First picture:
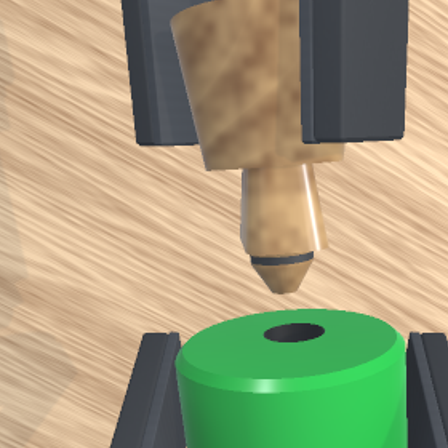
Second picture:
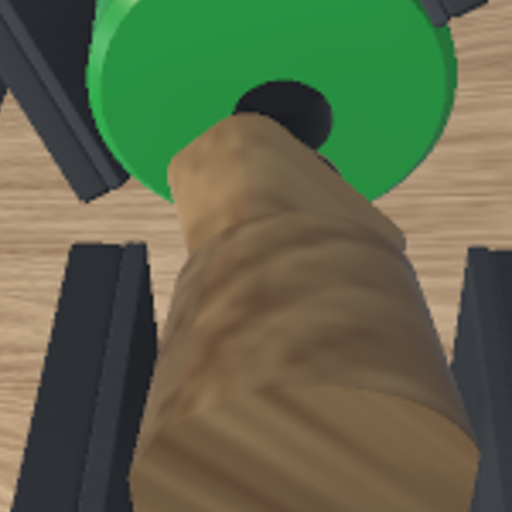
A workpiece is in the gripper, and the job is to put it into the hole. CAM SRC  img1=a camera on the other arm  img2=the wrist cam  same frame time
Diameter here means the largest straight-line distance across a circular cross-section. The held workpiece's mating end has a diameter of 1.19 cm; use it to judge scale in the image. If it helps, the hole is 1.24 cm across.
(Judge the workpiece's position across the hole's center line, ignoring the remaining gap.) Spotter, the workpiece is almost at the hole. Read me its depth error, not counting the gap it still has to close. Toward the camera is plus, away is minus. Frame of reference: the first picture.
+1.3 mm
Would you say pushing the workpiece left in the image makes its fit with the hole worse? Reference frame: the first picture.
Yes
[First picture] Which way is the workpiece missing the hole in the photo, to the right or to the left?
It's missing it to the left.
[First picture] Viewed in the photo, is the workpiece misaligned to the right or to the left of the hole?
Left
